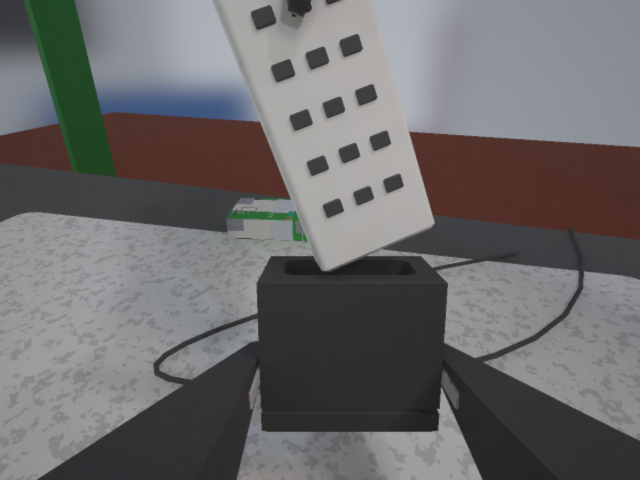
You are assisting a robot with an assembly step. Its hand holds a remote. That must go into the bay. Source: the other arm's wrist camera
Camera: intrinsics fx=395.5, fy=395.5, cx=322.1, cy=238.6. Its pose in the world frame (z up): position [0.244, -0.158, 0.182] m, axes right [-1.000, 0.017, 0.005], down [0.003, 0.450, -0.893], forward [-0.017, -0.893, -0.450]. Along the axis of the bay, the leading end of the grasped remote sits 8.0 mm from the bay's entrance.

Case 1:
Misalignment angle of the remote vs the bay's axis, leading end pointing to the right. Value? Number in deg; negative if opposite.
19

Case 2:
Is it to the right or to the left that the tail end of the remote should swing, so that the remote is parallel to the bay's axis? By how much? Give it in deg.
Right, 19°

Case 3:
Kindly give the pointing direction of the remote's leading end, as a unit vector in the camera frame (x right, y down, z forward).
[0.34, 0.89, 0.31]

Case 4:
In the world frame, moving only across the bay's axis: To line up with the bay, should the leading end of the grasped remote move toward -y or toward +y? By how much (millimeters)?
-y, 4.0 mm

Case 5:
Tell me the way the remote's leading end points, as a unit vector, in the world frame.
[-0.34, 0.13, -0.93]

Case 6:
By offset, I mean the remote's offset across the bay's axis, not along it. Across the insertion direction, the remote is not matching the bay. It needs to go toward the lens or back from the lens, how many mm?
Back from the lens, 3.3 mm.

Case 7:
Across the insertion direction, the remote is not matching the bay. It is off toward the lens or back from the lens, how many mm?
Toward the lens, 3.3 mm.

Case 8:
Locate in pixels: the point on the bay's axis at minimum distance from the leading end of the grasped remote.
[349, 241]

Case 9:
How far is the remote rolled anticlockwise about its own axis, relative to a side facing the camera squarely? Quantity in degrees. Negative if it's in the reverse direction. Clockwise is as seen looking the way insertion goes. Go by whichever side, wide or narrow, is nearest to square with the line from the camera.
13

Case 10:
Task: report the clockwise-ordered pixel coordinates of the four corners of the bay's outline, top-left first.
[287, 260], [406, 260], [419, 275], [282, 275]

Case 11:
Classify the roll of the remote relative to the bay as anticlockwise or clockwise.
Anticlockwise

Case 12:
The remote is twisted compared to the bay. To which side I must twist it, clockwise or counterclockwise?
Clockwise

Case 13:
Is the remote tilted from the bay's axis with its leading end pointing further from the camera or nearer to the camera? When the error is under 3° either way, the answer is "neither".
Further

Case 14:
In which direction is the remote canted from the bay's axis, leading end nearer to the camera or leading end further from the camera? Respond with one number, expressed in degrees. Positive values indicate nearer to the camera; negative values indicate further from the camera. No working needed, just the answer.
-10

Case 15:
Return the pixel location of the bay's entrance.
[348, 267]

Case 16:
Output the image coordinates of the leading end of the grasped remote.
[374, 244]

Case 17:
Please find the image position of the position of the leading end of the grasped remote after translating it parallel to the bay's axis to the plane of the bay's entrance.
[373, 270]

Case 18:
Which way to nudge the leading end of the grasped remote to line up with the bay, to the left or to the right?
Left

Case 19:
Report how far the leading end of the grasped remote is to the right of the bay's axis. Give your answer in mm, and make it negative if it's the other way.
7.7
